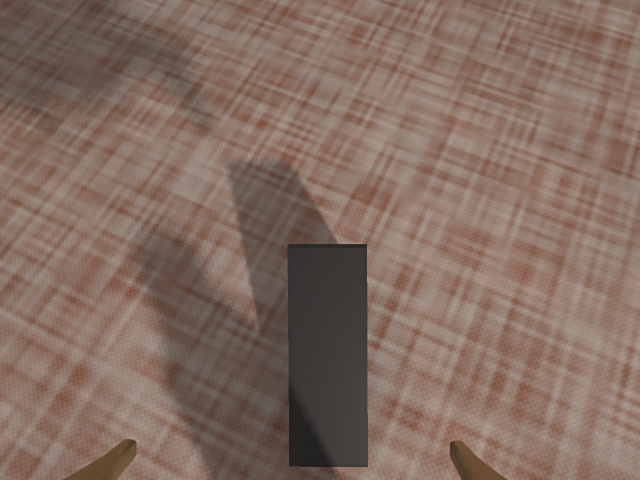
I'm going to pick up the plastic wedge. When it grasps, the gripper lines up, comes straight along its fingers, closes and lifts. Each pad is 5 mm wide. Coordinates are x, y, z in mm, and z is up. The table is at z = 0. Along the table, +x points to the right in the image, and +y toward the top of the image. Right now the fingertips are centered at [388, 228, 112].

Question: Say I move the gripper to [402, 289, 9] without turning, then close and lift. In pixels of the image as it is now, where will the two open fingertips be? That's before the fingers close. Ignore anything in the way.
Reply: [257, 328] and [421, 328]

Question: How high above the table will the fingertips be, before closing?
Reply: 9 mm

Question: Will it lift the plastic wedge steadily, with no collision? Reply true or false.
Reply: true

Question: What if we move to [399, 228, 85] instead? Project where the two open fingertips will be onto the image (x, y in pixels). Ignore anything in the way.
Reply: [203, 455] and [466, 456]

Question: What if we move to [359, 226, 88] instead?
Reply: [63, 462] and [331, 463]

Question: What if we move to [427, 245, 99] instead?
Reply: [296, 386] and [571, 387]

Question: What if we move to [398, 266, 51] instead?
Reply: [228, 354] and [431, 354]

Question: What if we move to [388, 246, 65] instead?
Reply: [190, 404] and [416, 404]

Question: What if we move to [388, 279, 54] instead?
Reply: [206, 319] and [405, 319]
